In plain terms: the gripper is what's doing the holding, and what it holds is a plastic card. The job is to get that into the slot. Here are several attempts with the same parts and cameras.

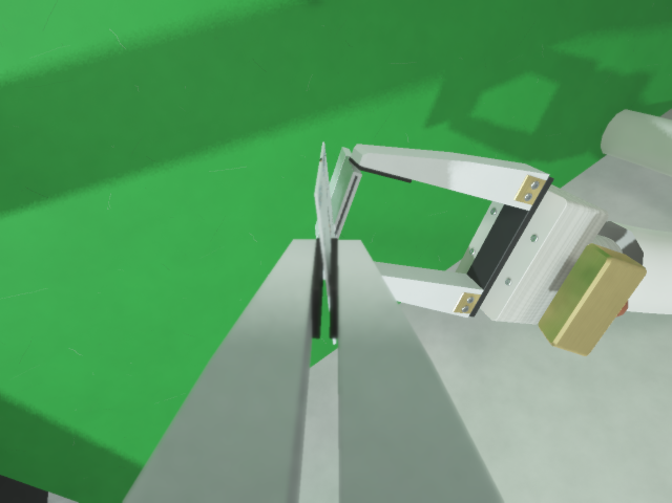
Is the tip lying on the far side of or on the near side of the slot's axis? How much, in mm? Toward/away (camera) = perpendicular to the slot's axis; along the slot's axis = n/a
Near side, 17.2 mm
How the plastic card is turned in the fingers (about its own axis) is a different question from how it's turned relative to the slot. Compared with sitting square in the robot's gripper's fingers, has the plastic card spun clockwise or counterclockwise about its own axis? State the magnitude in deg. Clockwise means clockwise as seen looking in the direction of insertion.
Counterclockwise, 6.4°
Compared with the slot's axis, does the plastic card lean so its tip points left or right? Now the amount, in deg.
Right, 4.2°
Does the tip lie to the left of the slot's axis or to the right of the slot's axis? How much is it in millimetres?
Left, 1.8 mm
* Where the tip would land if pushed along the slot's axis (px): (329, 194)

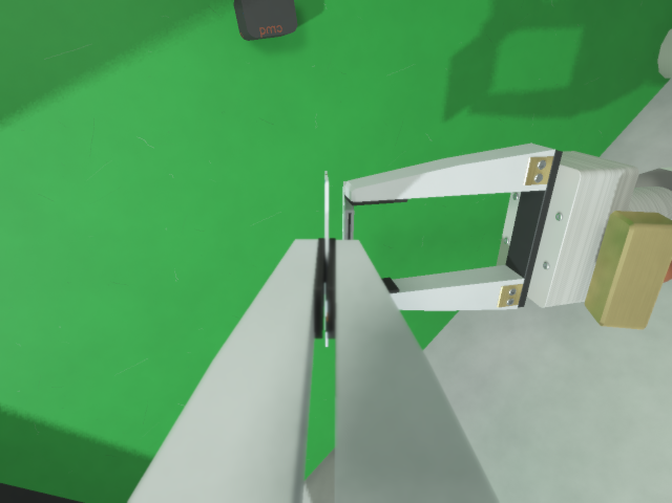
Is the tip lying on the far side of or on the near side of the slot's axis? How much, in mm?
Near side, 25.4 mm
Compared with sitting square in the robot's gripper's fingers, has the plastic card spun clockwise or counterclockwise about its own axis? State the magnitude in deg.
Counterclockwise, 0.1°
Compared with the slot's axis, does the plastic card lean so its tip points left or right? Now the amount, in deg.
Left, 1.7°
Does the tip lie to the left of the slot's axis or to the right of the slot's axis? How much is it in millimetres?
Left, 12.1 mm
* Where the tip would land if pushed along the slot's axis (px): (326, 216)

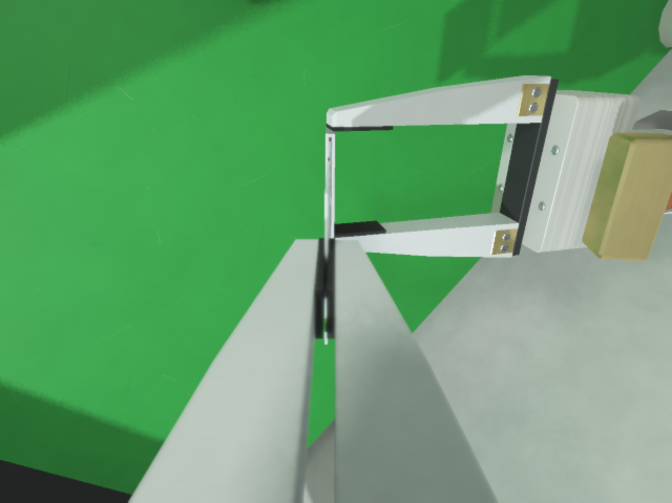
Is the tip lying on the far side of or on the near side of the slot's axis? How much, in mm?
0.0 mm
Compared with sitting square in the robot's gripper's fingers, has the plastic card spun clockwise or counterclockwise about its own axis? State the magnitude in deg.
0.0°
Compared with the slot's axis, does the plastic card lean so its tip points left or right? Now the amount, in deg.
0.0°
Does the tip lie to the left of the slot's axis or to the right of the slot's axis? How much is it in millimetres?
0.0 mm
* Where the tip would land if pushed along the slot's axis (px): (329, 189)
